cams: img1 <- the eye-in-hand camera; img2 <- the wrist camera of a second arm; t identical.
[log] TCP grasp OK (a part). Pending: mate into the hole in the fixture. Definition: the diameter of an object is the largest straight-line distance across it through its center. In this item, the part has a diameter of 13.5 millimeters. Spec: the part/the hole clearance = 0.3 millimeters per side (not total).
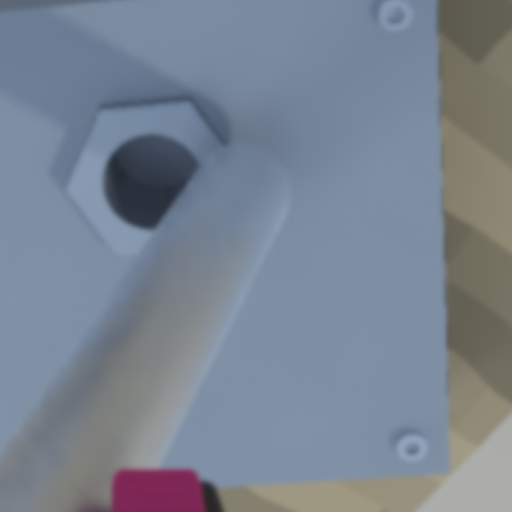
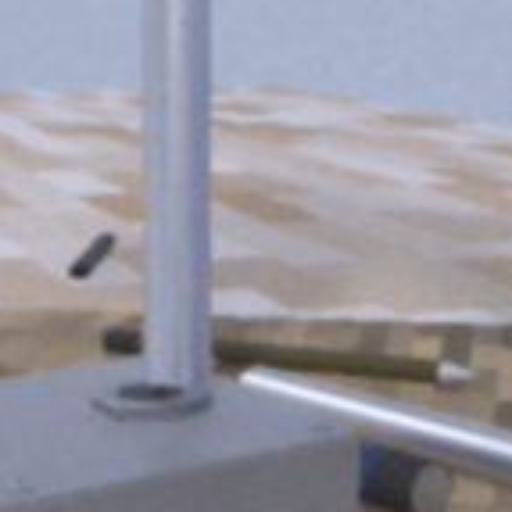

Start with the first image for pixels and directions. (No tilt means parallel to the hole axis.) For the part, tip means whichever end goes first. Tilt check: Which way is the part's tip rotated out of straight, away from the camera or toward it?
The tip is rotated 4° away from the camera.
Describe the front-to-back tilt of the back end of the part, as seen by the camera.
Leaning toward the camera
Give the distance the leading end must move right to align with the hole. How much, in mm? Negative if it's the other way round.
-12.4
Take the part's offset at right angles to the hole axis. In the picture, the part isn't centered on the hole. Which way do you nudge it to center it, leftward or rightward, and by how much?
Leftward, 12.4 mm
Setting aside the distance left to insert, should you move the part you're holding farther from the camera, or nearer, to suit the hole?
Farther
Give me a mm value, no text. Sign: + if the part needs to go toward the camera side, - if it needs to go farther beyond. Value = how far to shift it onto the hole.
-2.0
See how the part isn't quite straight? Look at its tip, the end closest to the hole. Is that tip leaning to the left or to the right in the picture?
Right
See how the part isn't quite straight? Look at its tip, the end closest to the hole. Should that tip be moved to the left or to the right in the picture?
Left
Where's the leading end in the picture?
x=241, y=193
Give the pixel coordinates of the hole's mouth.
x=152, y=182
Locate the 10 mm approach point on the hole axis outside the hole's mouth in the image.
x=147, y=208
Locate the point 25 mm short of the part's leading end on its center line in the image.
x=209, y=246
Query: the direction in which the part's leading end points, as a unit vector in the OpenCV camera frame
[0.26, -0.43, 0.87]
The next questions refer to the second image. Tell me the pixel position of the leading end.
x=177, y=382
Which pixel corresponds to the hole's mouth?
x=150, y=392
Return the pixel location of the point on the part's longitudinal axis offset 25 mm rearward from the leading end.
x=176, y=258
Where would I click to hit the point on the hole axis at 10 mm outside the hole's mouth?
x=149, y=345
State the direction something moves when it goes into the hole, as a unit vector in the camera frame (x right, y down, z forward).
[-0.01, 0.96, 0.28]
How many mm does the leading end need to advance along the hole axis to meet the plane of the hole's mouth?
5.0 mm
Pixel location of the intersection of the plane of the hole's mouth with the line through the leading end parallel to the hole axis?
x=177, y=405
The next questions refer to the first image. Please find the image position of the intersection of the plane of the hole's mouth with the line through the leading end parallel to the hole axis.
x=242, y=180
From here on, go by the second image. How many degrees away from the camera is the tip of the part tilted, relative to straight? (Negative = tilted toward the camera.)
-9°
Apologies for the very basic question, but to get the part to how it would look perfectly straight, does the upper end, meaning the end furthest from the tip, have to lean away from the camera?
No
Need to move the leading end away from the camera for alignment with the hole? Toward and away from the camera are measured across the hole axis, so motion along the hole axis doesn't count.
yes
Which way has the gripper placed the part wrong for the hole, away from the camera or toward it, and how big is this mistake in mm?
Toward the camera, 11.3 mm.
